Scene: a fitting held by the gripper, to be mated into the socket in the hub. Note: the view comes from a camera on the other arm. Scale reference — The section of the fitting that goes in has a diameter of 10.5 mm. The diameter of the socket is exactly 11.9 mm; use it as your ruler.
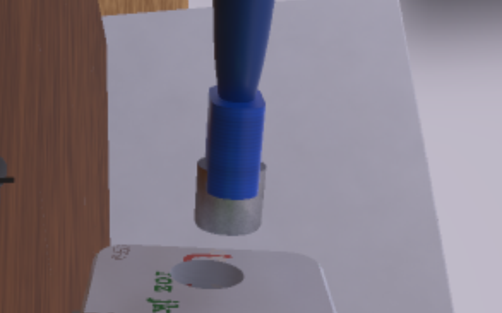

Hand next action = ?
Move the fitting 2.7 mm to the left. Then slide it straight in.
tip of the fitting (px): (227,224)
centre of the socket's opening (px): (207,273)
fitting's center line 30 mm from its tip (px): (241,21)
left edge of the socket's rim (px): (170,271)
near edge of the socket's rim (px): (205,289)
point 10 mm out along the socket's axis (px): (210,214)
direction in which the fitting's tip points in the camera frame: [-0.04, 0.87, 0.49]
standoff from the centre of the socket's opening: 8.4 mm
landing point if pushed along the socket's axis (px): (223,273)
